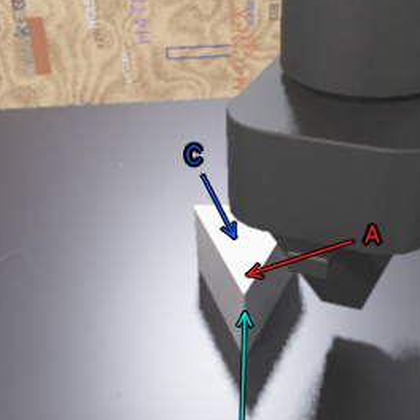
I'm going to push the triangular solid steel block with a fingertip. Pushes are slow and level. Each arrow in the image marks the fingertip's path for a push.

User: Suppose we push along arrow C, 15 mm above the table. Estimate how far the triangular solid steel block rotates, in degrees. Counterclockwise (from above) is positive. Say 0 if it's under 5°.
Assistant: 0
